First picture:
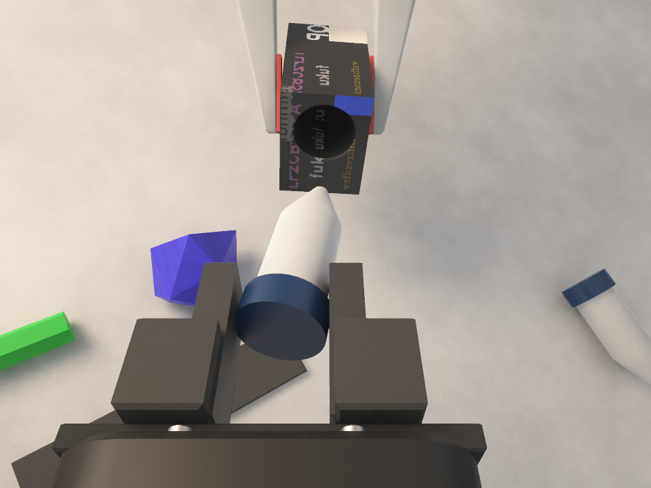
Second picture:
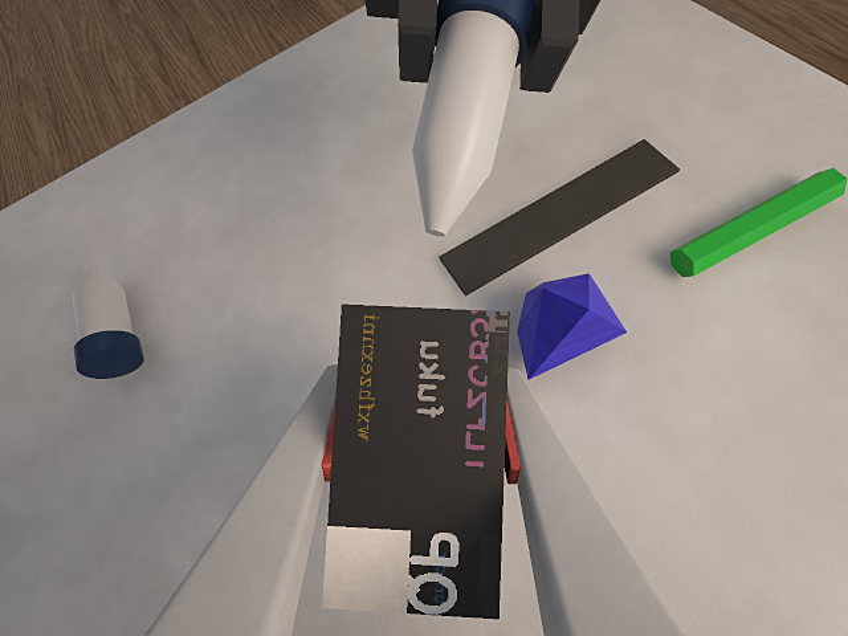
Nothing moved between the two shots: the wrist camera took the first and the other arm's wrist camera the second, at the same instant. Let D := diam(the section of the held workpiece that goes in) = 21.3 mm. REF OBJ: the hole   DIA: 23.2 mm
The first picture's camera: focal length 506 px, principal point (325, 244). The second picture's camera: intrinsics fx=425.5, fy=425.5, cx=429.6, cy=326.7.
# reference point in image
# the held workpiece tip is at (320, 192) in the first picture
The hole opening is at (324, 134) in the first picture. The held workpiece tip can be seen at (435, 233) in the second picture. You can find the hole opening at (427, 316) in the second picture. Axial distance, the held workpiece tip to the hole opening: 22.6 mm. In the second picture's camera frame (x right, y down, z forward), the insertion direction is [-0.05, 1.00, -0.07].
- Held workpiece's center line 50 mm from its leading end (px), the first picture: (288, 299)
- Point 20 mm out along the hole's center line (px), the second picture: (431, 232)
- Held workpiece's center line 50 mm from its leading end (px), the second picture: (477, 50)
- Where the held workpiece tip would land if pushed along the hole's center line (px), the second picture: (431, 319)
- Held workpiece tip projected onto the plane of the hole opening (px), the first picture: (320, 154)
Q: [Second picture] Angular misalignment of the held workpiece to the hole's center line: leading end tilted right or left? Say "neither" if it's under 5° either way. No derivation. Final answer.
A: Left
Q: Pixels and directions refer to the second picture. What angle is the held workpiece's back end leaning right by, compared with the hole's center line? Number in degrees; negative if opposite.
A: 10
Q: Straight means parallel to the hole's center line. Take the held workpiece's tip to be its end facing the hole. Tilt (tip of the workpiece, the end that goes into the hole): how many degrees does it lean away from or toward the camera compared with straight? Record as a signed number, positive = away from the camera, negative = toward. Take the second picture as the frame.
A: 2°
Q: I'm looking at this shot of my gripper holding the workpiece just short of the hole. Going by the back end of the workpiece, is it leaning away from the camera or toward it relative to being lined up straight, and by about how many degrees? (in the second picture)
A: Toward the camera, 2°
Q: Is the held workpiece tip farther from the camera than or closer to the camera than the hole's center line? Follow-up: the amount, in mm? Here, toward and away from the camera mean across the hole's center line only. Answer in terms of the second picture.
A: Farther, 9.3 mm
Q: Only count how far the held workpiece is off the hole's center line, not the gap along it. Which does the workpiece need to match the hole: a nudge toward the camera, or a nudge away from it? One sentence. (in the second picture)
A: It needs a nudge toward the camera.
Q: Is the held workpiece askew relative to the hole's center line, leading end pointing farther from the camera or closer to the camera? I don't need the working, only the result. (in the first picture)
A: Farther
